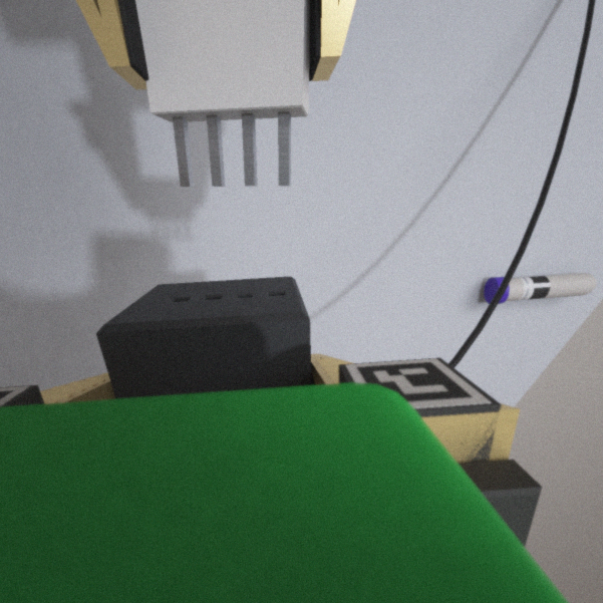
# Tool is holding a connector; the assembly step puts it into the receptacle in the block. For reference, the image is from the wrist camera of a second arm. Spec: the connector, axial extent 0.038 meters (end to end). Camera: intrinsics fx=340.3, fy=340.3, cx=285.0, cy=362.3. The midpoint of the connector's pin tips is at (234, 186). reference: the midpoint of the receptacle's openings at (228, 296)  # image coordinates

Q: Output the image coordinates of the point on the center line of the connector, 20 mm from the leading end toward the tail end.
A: (228, 79)

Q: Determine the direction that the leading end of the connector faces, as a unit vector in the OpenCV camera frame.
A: [0.00, 0.91, 0.42]

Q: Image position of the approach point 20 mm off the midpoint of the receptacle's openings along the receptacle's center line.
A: (217, 208)

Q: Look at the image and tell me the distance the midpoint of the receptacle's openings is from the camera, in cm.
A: 8.8 cm

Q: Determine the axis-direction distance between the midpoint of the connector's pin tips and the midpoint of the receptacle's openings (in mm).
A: 25

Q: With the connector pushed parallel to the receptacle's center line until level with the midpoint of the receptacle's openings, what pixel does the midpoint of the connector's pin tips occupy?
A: (245, 289)

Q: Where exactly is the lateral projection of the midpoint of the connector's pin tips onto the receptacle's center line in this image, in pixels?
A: (214, 185)

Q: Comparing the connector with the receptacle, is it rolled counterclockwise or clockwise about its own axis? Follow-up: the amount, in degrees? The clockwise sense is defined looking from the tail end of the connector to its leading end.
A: 13° clockwise

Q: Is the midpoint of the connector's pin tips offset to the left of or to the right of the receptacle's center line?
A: right

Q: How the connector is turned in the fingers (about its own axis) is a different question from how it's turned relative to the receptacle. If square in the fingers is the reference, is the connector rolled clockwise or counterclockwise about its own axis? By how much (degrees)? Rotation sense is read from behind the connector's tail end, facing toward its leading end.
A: 13° clockwise

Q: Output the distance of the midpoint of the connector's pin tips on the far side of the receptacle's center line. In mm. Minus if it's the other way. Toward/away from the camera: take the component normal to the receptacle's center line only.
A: 6

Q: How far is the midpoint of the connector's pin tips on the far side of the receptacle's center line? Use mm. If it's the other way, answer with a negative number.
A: 6

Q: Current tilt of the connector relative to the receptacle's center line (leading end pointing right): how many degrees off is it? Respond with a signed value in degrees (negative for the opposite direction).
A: -3

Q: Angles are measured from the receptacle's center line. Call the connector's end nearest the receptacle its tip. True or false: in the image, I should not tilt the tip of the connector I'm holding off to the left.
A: True
